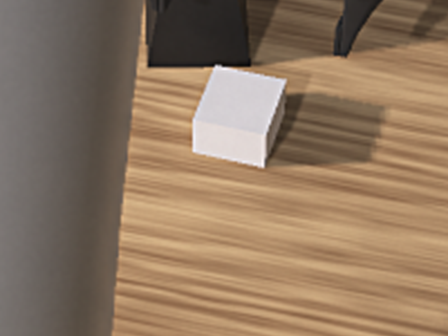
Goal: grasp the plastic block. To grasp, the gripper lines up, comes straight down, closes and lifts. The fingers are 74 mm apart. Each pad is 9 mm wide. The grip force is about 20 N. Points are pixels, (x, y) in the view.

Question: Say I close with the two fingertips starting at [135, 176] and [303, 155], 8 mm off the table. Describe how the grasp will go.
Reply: A finger catches its edge, and pushes it aside.
